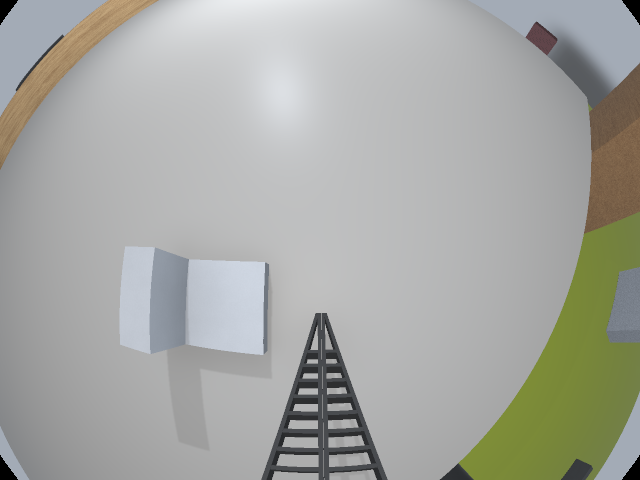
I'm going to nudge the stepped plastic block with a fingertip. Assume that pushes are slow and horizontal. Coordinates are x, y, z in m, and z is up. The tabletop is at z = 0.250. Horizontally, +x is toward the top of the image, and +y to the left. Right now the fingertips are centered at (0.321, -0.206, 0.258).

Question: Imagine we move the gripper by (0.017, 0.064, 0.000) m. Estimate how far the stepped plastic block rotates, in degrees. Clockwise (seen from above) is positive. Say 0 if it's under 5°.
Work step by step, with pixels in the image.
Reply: The push goes from (321, 316) to (222, 285).
In the image, it goes mostly left.
The center of mass is at (181, 302). Projected to the push's height, it's at (189, 302).
The push's line passes above the center of mass.
Pushing left, above the center of mass, turns it counterclockwise.
Answer: -8

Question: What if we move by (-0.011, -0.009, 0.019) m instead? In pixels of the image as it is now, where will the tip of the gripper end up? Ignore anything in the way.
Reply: (337, 338)

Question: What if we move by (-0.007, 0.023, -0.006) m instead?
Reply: (284, 325)

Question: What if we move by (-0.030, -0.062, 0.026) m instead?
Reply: (434, 365)
